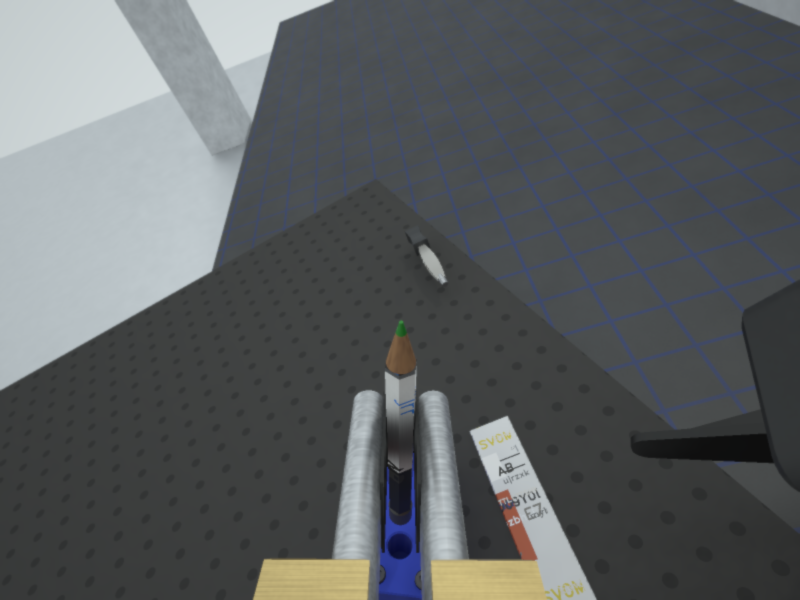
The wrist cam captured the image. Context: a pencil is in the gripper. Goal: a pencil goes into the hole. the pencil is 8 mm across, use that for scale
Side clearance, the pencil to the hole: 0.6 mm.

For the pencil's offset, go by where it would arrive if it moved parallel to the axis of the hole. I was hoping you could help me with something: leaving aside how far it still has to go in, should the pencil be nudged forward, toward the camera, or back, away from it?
forward

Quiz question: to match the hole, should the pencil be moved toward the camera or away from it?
Toward it
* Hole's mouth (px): [399, 545]
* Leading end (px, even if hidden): [400, 514]
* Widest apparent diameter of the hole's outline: 26 px
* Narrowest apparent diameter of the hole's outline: 25 px
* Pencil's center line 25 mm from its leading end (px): [400, 482]
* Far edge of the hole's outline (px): [399, 532]
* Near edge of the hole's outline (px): [399, 558]
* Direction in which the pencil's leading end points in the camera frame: [0.00, 0.70, 0.71]
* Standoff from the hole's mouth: 19 mm
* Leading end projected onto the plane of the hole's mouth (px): [400, 534]
